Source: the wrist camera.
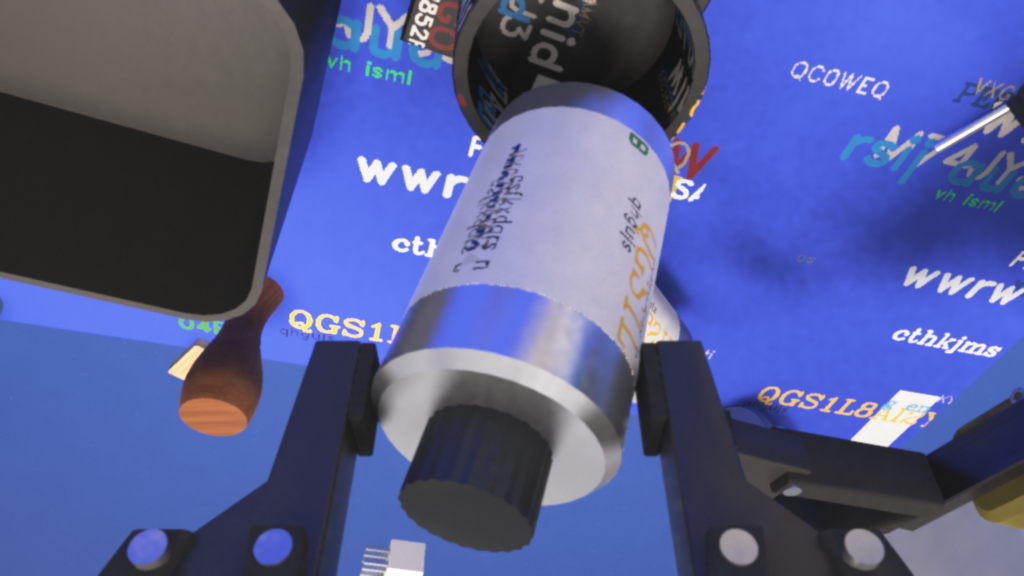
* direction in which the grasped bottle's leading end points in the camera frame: [0.25, -0.70, 0.66]

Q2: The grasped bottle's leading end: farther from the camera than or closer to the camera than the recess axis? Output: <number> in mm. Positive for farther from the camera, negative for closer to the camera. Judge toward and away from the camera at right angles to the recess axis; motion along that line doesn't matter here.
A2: 11.4

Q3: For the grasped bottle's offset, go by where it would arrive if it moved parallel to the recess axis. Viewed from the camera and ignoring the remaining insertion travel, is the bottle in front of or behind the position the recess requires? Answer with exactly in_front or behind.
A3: behind
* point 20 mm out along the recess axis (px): [586, 131]
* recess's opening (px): [580, 76]
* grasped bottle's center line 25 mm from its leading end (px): [555, 239]
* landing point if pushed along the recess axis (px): [578, 123]

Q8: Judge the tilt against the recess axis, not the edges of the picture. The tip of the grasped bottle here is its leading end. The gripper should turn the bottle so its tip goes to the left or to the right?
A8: So the tip goes to the left.

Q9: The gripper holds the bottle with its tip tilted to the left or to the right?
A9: The tip is tilted to the right.
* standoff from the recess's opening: 13.0 mm
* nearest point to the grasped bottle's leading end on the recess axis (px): [584, 111]
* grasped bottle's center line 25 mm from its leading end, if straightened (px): [589, 240]
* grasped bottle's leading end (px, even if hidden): [581, 158]
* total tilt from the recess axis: 15°
